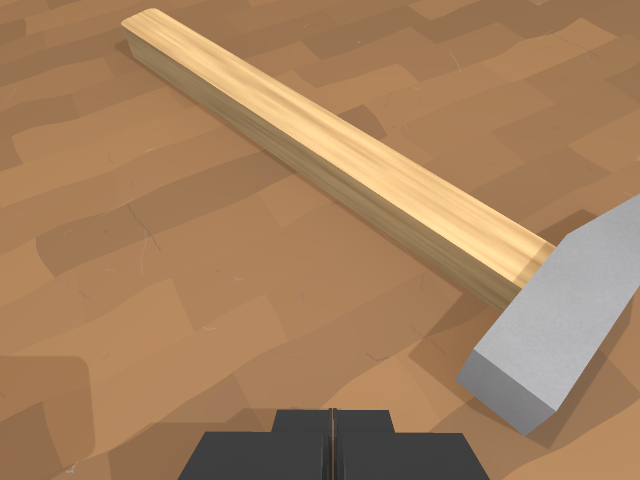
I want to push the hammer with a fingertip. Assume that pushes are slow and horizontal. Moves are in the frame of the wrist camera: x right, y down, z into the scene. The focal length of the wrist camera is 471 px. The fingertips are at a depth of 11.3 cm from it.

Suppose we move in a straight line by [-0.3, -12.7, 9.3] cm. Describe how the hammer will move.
It slides, and turns clockwise by about 25° (seen from above).
